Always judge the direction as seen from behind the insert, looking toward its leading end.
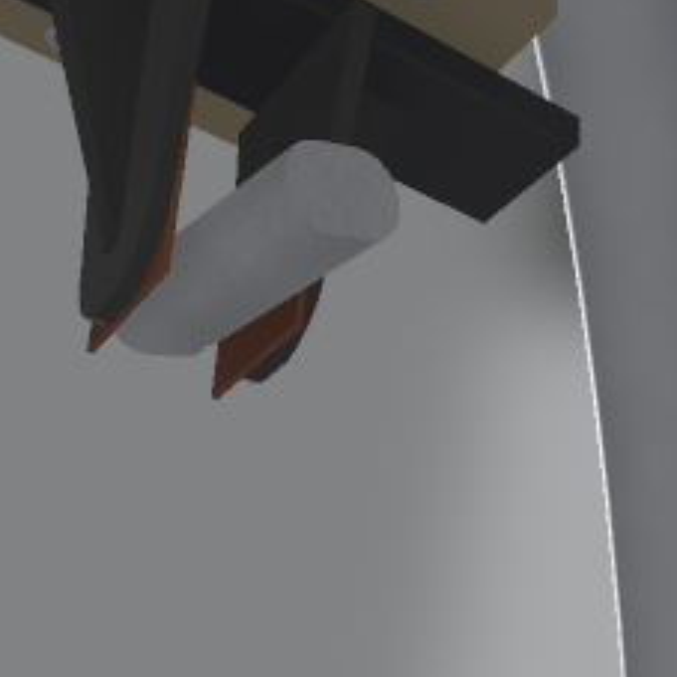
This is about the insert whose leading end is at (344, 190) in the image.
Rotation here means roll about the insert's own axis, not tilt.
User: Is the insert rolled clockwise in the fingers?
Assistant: yes
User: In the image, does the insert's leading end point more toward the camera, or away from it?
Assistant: toward
